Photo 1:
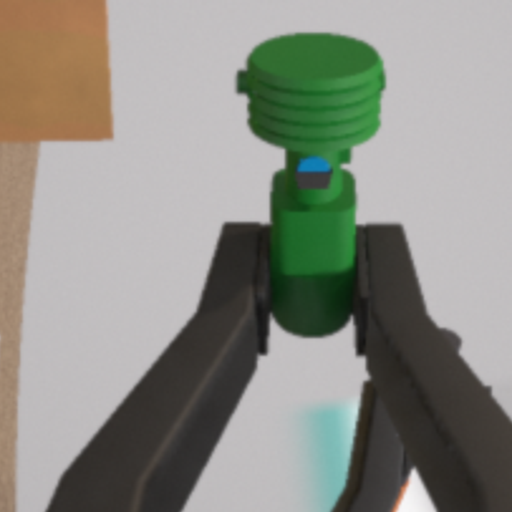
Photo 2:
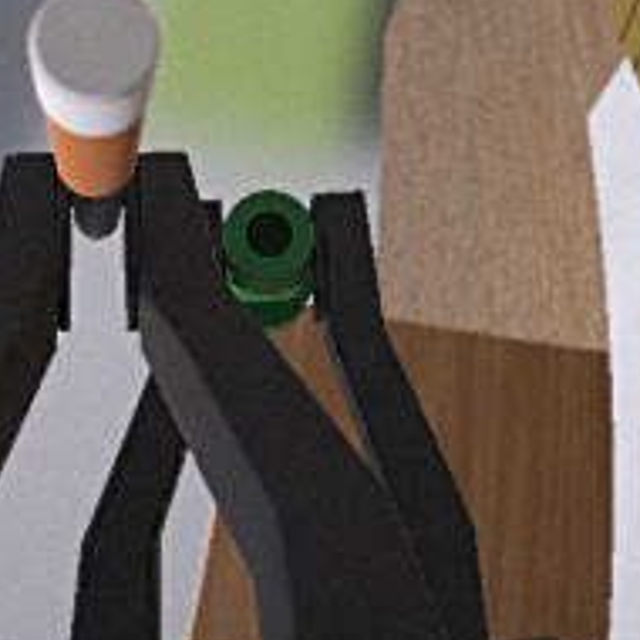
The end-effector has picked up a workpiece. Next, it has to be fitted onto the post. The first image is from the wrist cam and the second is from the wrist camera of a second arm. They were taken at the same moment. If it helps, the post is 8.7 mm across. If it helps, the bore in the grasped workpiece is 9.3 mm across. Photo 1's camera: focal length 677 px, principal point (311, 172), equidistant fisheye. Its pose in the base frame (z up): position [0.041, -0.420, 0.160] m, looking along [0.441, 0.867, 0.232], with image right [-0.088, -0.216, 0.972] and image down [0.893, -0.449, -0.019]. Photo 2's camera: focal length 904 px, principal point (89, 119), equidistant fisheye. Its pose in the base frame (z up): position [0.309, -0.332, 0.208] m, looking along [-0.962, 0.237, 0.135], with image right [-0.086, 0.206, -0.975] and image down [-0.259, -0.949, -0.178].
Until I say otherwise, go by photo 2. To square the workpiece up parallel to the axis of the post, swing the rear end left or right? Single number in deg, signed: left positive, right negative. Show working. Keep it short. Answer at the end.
Leading end at (269, 234)
50 mm back along its center line: (264, 279)
If it were straight, that would be at (232, 258)
The difference has a component of 31.0 px right
At about 3.95 px/mm, that's 31.0 / 3.95 = 7.8 mm
Its rear end leans asin(7.8 / 50) = 9° that way, so its leading end points left
Answer: 9
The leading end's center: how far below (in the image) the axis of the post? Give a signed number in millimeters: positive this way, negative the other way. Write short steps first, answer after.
Leading end at (269, 234), post at (96, 216)
Gap along the axis ≈ 6.3 mm
Pushed straight on, it lands at (275, 230)
Its miss has a component of 15.6 px down in the image
Scale that way ≈ 5.33 px/mm
Offset = 15.6 / 5.33 = 2.9 mm
Answer: 2.9
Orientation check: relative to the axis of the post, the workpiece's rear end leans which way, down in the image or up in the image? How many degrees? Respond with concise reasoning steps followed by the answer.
Leading end at (269, 234)
50 mm back along its center line: (264, 279)
If it were straight, that would be at (232, 258)
The difference has a component of 22.0 px down in the image
At about 4.02 px/mm, that's 22.0 / 4.02 = 5.5 mm
Its rear end leans asin(5.5 / 50) = 6° that way, so its leading end points up in the image
Answer: 6° down
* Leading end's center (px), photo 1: (312, 310)
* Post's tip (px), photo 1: (444, 338)
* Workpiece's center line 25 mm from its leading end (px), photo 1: (313, 220)
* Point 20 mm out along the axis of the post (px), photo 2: (97, 230)
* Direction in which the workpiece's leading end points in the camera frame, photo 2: [-0.17, -0.35, -0.92]
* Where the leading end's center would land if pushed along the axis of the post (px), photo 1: (307, 332)
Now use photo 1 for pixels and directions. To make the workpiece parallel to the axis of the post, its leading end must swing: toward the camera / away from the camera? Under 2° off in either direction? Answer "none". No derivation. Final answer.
Toward
